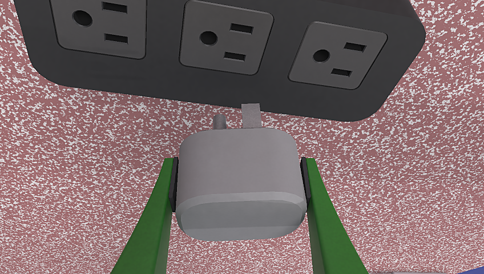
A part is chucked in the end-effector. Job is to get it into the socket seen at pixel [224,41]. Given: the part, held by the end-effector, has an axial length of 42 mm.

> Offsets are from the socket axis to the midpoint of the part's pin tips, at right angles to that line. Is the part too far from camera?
Yes

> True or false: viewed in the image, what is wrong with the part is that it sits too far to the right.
True

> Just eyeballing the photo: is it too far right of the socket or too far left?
It's too far right.

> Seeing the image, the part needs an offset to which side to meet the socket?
The left

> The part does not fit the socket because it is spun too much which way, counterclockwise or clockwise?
counterclockwise
